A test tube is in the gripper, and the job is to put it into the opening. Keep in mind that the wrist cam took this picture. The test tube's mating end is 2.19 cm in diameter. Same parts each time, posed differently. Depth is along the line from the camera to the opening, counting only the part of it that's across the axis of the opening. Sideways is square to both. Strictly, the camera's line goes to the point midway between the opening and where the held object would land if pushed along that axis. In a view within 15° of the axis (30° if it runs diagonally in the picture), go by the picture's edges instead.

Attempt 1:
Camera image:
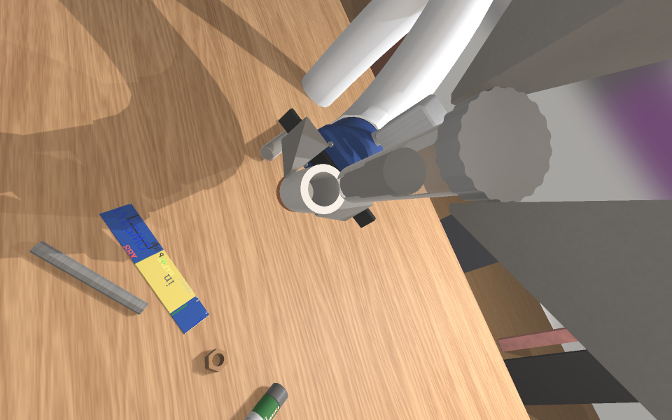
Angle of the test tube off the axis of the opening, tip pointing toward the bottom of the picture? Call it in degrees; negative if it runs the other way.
+2

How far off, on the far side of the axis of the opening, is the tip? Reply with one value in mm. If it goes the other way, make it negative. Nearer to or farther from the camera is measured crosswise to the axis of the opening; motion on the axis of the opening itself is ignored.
+7.1
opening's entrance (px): (324, 189)

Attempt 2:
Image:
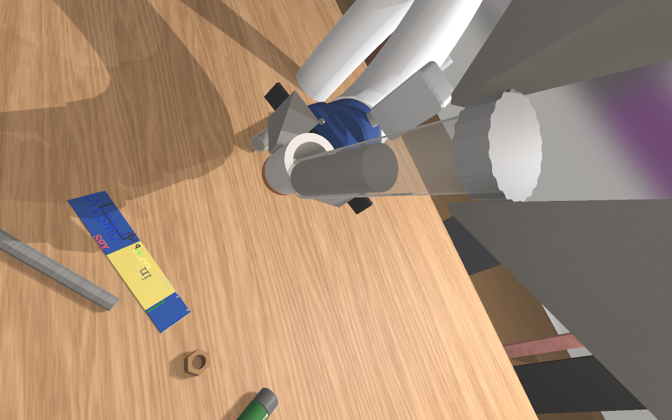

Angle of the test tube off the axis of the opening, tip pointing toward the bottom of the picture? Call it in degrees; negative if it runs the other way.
-5

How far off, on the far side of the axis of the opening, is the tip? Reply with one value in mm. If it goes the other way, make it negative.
-11.5
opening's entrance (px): (312, 161)
